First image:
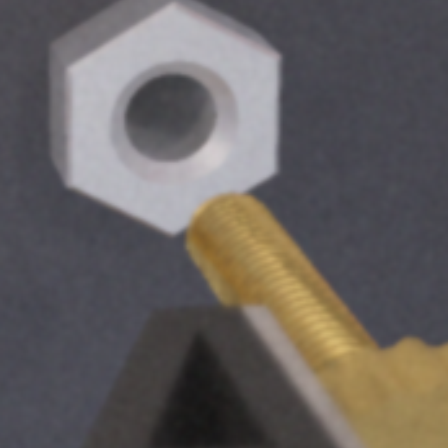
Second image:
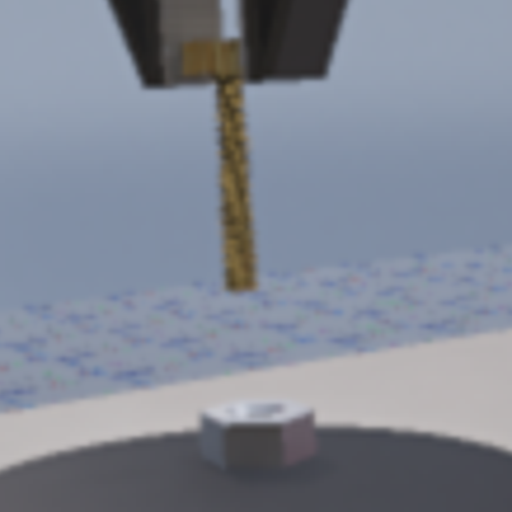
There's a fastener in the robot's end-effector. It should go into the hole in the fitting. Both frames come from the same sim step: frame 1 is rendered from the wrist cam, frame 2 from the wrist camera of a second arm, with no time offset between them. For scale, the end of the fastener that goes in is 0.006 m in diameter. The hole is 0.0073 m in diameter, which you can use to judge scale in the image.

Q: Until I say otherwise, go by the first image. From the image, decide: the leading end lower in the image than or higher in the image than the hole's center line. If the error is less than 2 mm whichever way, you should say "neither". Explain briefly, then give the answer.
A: Leading end at [227, 231], hole at [174, 123]
Gap along the axis ≈ 19.9 mm
Pushed straight in, it lands at [162, 141]
Its miss has a component of 17.6 px toward the bottom of the picture
Scale that way ≈ 12.37 px/mm
Offset = 17.6 / 12.37 = 1.4 mm
Final answer: neither
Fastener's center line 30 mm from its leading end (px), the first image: [369, 424]
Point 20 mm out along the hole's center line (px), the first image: [241, 211]
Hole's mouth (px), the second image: [256, 409]
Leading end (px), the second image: [240, 290]
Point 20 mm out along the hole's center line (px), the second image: [250, 288]
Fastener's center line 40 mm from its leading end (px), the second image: [226, 41]
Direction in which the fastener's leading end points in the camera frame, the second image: [0.07, 0.97, 0.25]
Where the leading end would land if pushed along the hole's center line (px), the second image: [247, 411]
